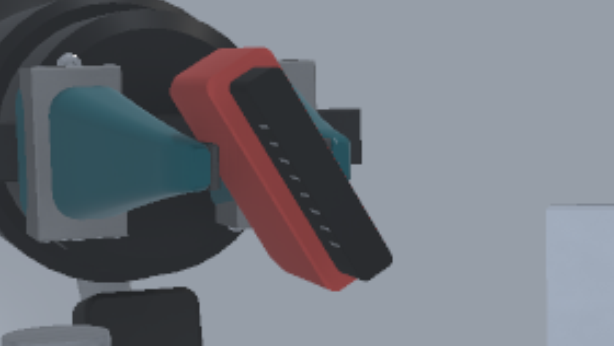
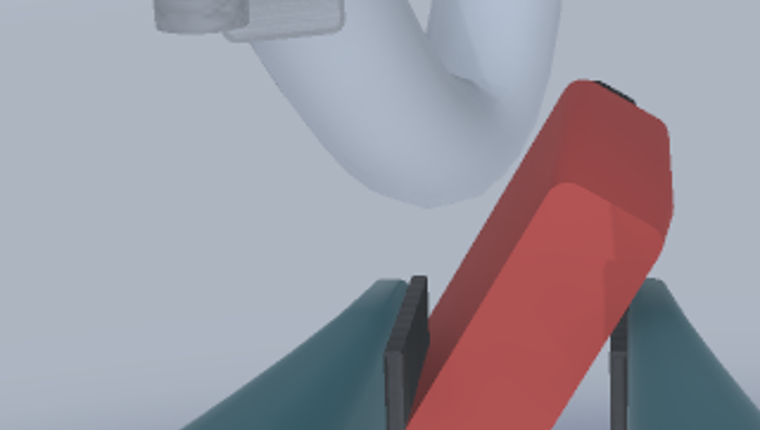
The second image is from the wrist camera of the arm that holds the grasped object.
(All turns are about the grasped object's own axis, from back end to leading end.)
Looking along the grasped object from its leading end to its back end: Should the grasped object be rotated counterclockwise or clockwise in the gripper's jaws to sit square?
Clockwise
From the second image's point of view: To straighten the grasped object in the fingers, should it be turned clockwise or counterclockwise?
Counterclockwise
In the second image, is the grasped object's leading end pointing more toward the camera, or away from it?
Away
